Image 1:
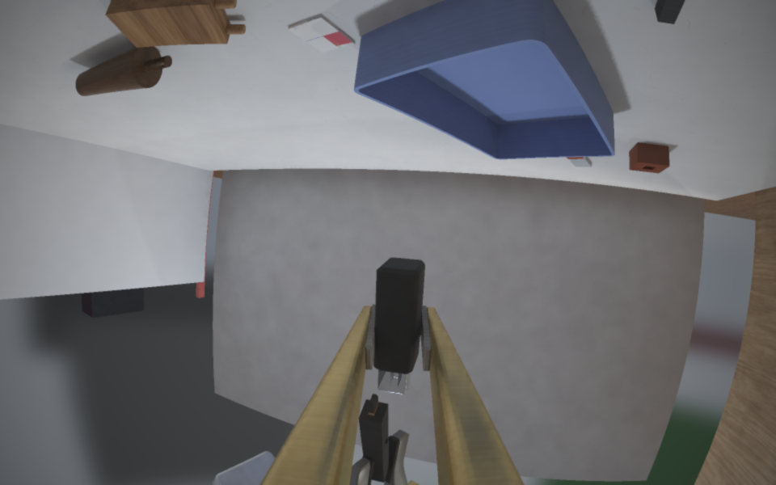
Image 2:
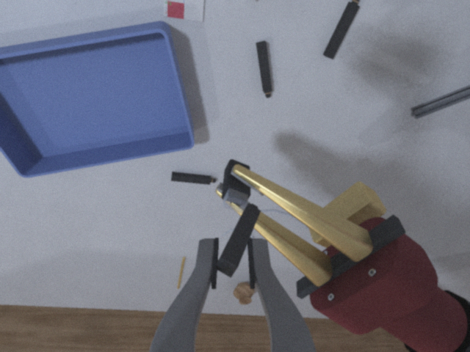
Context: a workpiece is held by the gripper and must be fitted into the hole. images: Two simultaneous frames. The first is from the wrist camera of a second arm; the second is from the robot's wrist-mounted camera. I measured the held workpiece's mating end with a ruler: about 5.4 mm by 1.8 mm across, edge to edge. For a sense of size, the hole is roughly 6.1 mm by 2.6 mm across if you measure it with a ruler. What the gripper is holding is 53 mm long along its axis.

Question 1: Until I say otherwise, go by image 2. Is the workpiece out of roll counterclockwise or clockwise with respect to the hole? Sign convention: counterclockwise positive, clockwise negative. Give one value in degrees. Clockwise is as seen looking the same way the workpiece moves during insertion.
1

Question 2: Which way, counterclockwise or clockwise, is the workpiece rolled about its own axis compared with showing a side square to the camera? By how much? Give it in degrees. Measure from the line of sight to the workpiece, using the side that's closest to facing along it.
Hard to tell from this view: probably between 28° clockwise and 5° counterclockwise. A closer look or another angle would help.

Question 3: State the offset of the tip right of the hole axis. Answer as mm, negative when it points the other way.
11

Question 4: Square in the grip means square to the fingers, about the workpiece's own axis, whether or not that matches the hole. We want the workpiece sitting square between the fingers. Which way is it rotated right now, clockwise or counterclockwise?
Right now it's rotated clockwise, by 24°.

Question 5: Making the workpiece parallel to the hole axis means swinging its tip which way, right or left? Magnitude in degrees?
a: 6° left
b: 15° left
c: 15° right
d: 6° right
b

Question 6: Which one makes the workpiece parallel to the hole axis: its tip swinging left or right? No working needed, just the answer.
Left

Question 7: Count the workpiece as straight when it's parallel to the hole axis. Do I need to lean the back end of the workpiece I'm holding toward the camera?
No.
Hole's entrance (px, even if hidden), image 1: [395, 382]
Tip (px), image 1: [372, 397]
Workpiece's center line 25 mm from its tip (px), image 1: [375, 439]
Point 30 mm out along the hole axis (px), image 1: [391, 448]
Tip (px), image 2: [254, 205]
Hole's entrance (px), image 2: [235, 205]
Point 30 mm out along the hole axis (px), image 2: [233, 243]
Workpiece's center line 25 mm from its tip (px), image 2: [243, 230]
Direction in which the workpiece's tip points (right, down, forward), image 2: [0.28, -0.43, 0.86]
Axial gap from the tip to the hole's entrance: 1 mm
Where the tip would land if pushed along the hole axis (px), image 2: [254, 204]
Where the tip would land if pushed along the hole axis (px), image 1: [372, 396]
